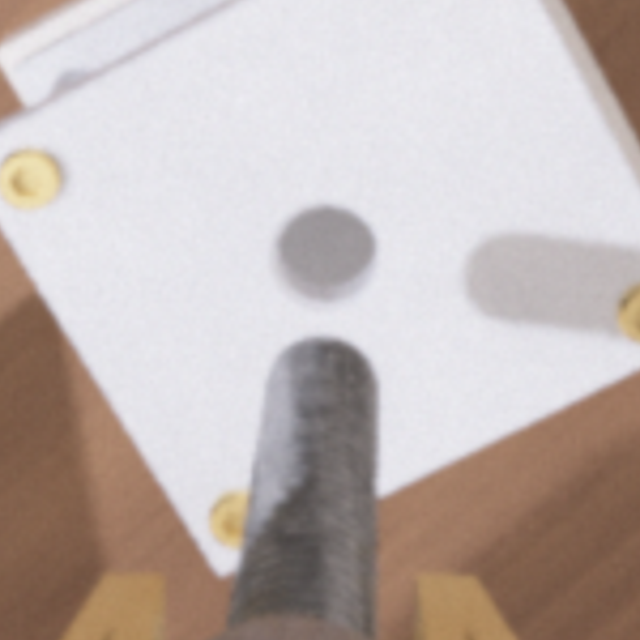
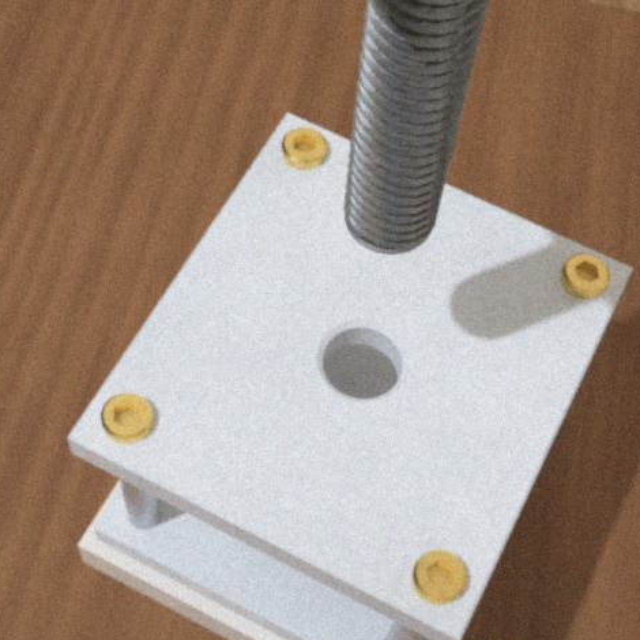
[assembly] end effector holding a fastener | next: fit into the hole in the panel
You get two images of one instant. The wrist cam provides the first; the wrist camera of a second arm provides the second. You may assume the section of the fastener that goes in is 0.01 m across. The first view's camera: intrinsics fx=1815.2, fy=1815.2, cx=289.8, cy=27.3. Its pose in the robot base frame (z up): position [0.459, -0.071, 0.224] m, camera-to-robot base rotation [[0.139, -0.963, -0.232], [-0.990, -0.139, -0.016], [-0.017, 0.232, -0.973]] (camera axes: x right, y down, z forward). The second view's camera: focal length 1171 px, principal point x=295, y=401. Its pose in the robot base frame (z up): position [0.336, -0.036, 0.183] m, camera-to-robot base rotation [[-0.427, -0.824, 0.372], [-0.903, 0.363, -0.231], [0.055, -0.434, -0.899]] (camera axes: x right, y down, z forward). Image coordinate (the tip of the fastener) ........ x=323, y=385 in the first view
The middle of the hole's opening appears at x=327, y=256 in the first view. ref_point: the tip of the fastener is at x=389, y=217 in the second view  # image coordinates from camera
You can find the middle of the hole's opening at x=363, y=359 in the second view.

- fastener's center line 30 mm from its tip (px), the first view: x=307, y=569
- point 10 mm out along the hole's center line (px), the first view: x=327, y=293
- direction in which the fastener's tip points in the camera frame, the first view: [0.05, -0.23, 0.97]
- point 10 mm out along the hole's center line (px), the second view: x=371, y=322
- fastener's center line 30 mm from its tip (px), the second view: x=424, y=15
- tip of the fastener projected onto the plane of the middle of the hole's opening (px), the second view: x=358, y=358
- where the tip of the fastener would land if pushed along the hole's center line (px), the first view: x=322, y=252

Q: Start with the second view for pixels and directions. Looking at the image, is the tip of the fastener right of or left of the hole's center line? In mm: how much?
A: left, 0.7 mm

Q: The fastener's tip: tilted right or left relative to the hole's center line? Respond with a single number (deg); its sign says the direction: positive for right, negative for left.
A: 1

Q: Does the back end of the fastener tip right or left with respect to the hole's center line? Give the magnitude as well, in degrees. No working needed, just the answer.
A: left, 1°

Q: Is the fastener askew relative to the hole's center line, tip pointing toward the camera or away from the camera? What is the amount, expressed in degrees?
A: away, 2°

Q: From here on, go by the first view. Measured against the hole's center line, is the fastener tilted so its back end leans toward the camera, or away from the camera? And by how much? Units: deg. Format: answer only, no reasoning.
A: 0°
